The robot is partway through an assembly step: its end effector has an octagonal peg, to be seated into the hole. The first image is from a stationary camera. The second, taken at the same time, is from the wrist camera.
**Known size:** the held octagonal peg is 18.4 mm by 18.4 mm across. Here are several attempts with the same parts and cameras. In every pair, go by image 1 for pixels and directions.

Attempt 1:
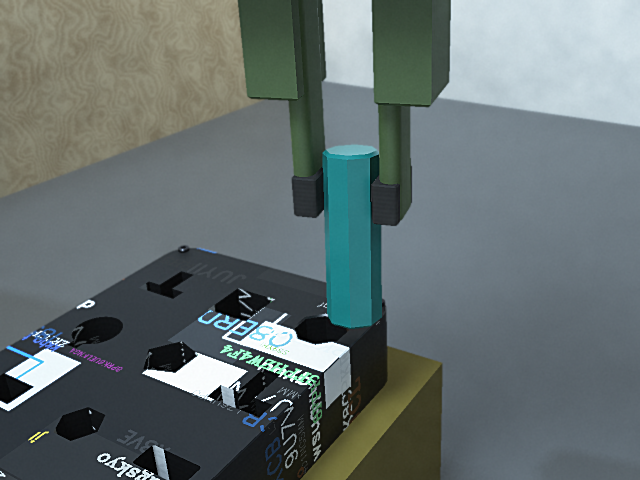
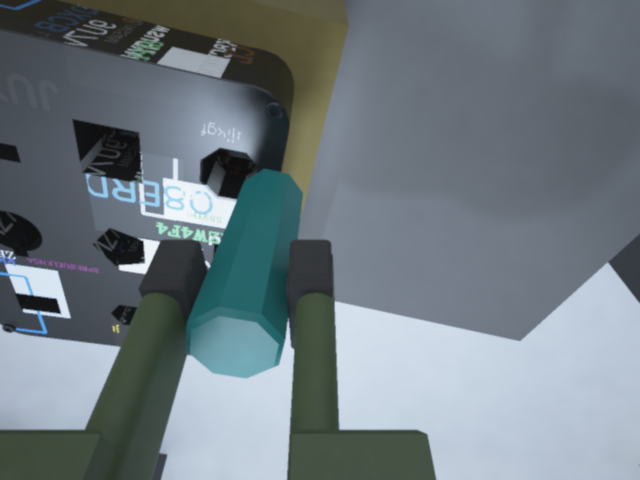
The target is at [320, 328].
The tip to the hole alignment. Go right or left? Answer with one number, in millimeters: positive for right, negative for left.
-13
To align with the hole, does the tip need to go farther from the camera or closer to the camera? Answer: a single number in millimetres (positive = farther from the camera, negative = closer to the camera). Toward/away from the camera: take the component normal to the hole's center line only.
7
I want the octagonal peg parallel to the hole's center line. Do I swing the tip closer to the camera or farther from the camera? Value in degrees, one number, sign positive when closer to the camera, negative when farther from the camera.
-7
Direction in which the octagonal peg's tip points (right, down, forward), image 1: [0.03, 0.95, 0.32]

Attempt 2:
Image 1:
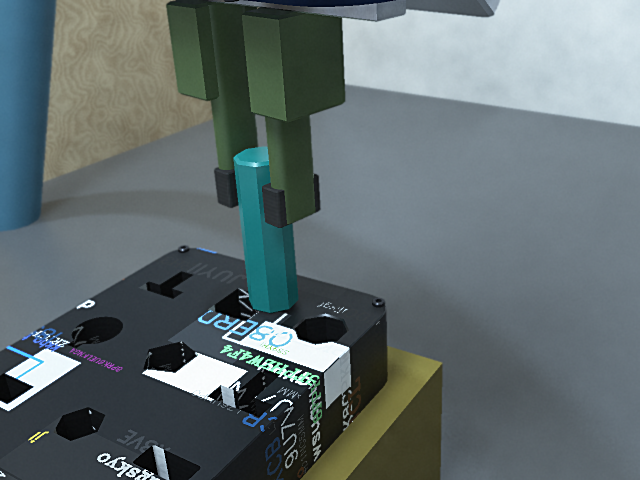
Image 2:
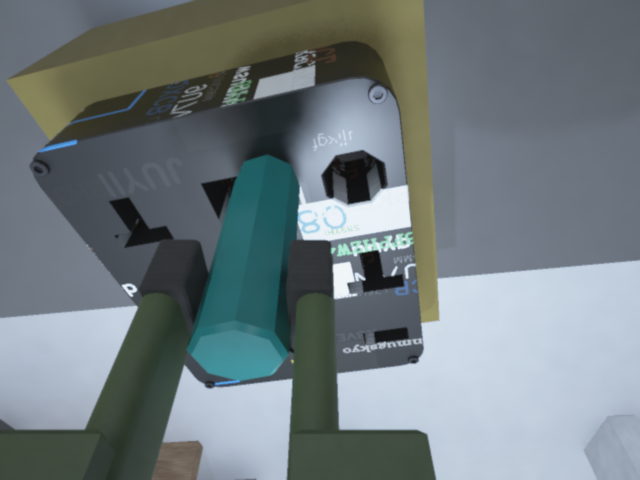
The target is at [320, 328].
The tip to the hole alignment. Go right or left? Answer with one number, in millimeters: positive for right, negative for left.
17
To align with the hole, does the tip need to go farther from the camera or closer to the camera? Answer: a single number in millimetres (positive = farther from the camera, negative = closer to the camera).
-21
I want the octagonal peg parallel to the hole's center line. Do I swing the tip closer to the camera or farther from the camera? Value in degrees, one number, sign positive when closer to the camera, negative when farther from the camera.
0
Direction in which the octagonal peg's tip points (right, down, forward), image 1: [0.06, 0.90, 0.44]

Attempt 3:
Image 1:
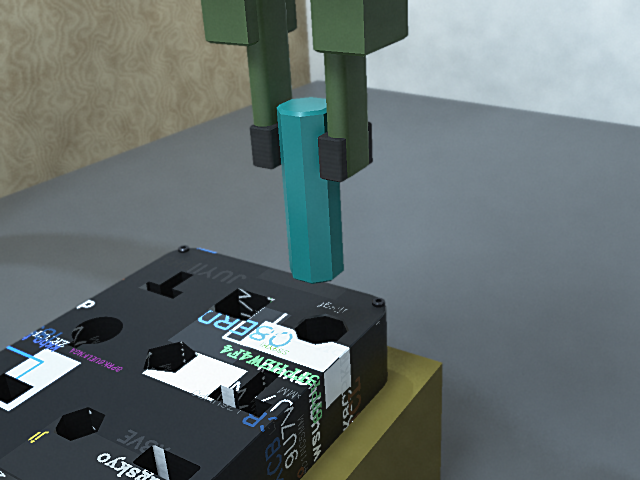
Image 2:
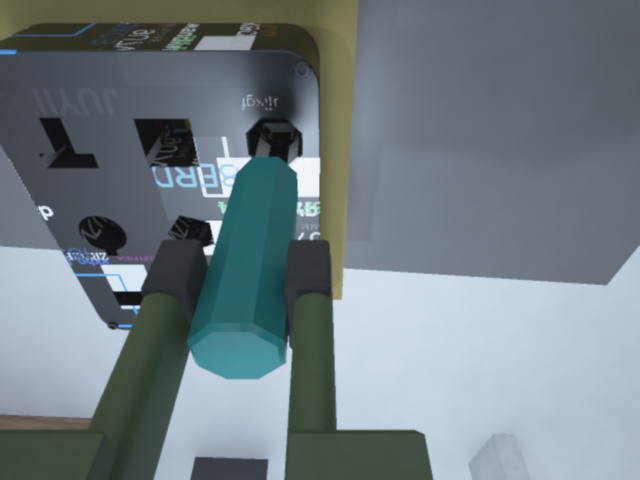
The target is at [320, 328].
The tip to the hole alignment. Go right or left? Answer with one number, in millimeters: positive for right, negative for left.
0
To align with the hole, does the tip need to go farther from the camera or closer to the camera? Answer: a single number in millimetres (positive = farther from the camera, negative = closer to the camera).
0
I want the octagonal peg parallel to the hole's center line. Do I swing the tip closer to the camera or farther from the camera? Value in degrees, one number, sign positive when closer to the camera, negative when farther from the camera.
0
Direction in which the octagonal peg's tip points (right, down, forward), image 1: [0.06, 0.90, 0.44]

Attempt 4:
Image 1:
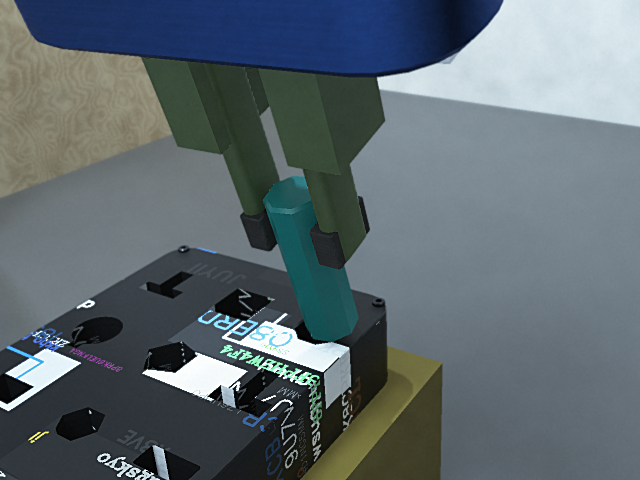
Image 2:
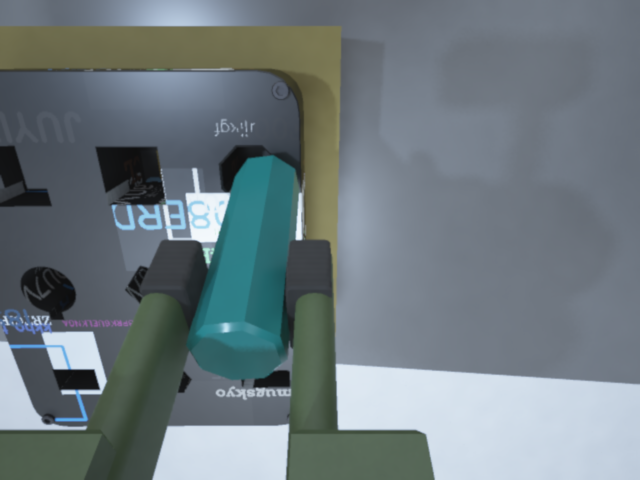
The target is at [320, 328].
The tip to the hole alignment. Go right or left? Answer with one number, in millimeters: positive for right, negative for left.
-5
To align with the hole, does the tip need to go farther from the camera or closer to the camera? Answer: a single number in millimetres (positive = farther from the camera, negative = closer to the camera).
4
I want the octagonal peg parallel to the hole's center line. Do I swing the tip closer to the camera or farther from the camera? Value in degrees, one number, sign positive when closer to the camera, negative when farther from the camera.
14
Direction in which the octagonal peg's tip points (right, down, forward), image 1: [0.22, 0.74, 0.63]

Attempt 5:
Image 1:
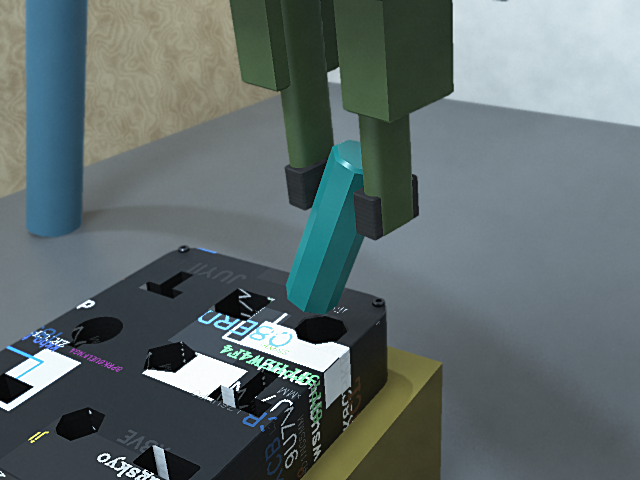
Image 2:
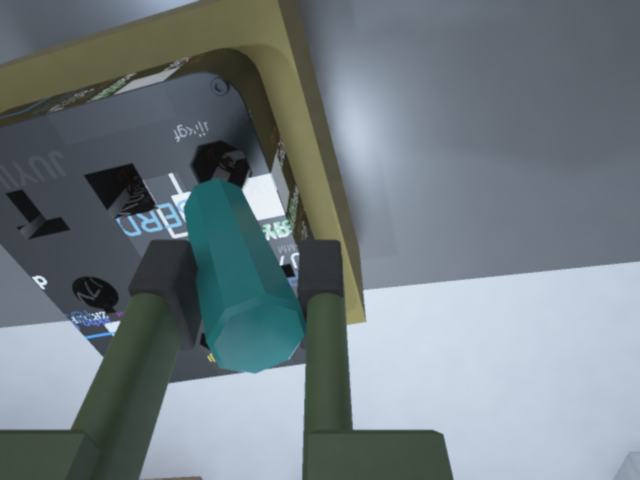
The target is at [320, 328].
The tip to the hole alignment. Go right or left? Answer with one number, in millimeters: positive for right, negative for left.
3
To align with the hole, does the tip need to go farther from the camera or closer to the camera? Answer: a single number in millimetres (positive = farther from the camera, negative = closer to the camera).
4
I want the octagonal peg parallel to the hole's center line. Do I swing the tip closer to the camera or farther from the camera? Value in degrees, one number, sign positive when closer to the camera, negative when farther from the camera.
13
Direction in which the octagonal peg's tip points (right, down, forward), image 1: [-0.27, 0.76, 0.59]

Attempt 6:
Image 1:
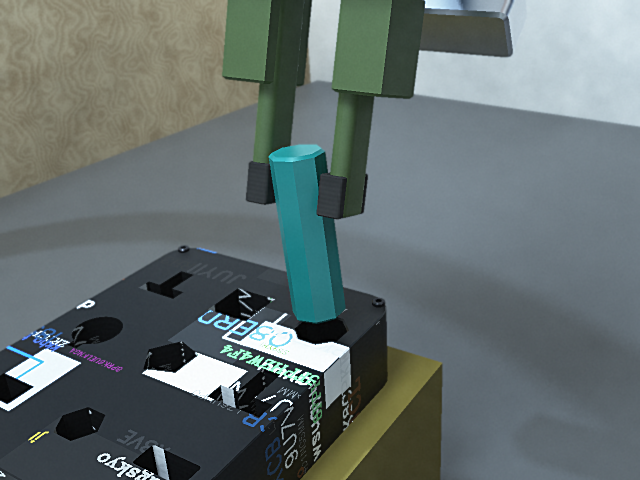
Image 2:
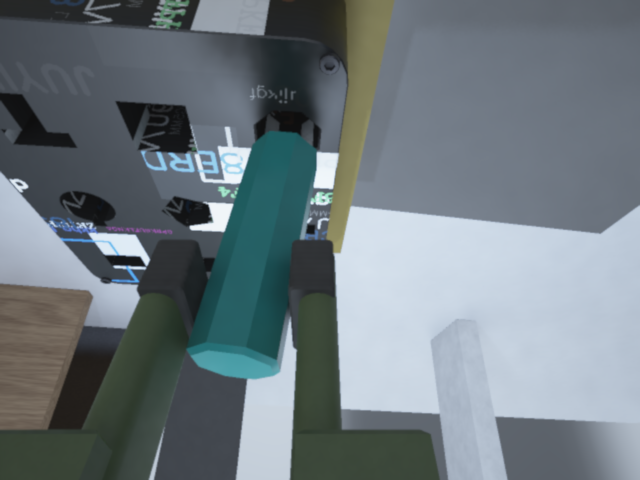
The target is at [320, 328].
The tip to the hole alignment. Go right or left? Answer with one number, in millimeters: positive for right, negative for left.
0
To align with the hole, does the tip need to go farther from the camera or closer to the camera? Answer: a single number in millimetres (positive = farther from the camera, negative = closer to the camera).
0
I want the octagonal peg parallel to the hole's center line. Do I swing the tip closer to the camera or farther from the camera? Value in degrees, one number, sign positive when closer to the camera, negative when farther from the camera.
-5
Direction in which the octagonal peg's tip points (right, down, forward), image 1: [0.13, 0.93, 0.35]
